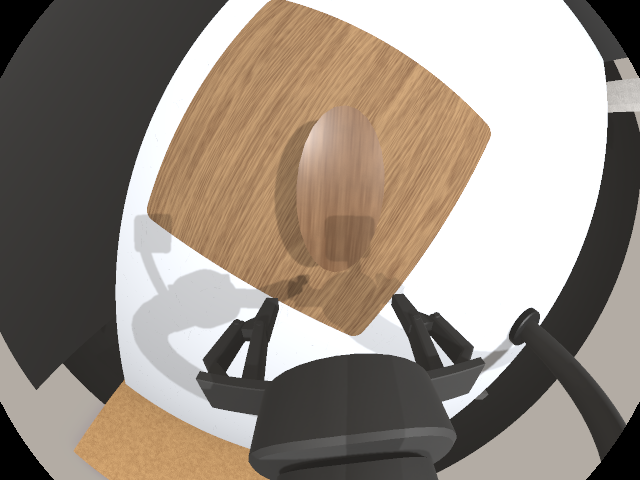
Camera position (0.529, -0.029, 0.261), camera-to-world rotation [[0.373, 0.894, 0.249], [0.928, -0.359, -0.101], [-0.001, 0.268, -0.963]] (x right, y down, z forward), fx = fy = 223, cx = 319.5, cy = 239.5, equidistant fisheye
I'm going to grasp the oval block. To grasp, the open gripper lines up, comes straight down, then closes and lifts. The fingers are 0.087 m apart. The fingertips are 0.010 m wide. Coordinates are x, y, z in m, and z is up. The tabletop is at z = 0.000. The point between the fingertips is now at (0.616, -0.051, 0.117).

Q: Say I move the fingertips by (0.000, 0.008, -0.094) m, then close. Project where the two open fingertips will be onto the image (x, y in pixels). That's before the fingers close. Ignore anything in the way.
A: (298, 257) and (374, 256)

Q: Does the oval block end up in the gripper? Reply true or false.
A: false

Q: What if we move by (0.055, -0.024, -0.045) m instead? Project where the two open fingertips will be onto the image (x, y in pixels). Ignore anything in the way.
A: (288, 328) and (370, 326)

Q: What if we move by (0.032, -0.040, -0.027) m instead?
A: (261, 326) and (352, 326)

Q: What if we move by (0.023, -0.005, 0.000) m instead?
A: (286, 327) and (392, 323)

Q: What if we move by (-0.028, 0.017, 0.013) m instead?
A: (280, 272) and (410, 268)

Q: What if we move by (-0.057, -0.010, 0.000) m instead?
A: (232, 241) and (356, 238)

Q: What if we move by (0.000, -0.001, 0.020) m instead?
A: (272, 319) and (398, 315)

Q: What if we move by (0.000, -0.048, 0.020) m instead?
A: (220, 332) and (335, 337)

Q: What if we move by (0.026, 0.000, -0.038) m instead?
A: (297, 304) and (387, 300)
